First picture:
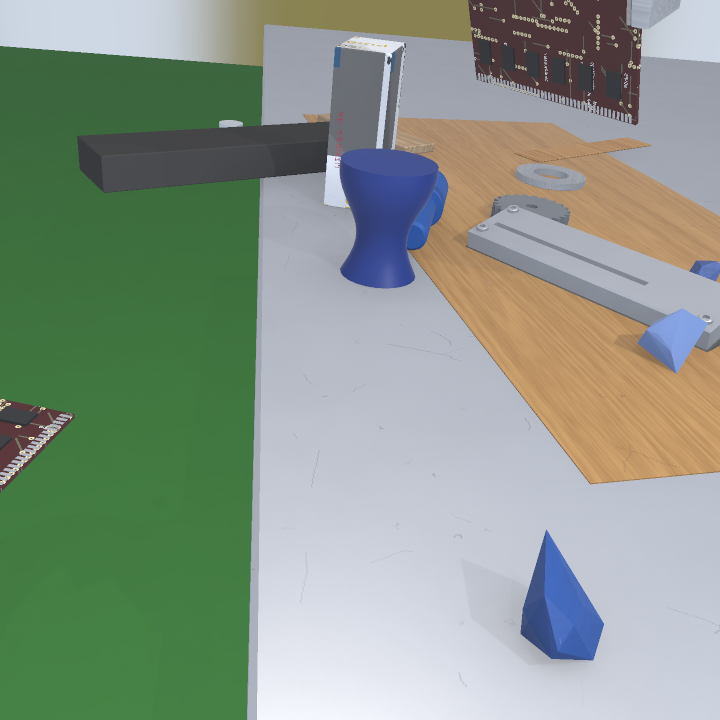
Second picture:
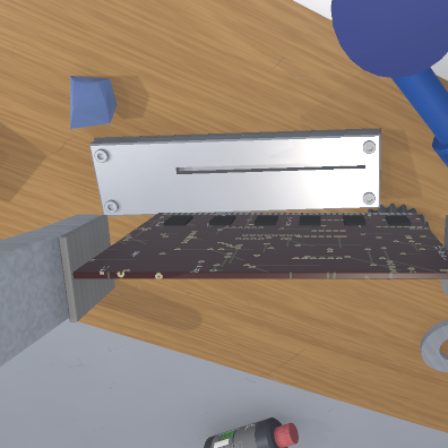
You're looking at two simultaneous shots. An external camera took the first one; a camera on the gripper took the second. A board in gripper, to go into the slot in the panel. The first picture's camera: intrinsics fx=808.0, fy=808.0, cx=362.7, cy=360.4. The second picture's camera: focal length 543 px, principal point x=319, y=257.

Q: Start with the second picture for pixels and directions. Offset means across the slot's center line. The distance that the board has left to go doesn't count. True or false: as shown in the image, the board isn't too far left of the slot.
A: True
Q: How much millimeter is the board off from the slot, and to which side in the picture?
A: 11.7 mm to the right
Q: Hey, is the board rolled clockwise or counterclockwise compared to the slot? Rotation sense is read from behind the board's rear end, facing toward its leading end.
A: Clockwise
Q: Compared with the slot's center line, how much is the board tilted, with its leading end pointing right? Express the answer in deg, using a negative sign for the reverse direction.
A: 0
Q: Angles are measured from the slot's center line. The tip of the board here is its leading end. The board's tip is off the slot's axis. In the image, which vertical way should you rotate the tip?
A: Up
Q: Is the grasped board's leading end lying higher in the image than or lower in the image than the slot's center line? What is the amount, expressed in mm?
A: Higher, 3.0 mm
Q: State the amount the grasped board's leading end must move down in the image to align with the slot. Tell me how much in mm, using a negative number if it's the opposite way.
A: +3.0
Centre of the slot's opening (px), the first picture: x=565, y=251
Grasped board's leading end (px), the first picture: x=551, y=100
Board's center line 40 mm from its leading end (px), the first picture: x=547, y=10
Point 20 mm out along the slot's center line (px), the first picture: x=568, y=215
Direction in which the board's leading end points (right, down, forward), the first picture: [0.20, 0.70, 0.68]
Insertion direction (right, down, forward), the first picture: [0.09, 0.78, 0.62]
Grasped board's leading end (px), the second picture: x=287, y=214
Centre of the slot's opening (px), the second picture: x=270, y=167
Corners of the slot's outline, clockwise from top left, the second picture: x=176, y=167, x=364, y=161, x=364, y=168, x=177, y=174
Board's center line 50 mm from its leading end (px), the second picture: x=276, y=253
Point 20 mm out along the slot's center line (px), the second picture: x=267, y=179
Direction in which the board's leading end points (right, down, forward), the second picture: [0.00, -0.28, 0.96]
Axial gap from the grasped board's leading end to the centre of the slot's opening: 75.0 mm
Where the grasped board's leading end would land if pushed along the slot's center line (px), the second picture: x=295, y=161
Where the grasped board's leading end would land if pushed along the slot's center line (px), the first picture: x=543, y=246
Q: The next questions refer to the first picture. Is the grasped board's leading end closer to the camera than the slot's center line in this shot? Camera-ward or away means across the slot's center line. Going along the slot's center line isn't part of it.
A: No
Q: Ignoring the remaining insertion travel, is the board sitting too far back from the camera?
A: Yes.
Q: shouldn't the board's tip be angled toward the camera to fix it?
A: yes
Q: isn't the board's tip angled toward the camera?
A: no
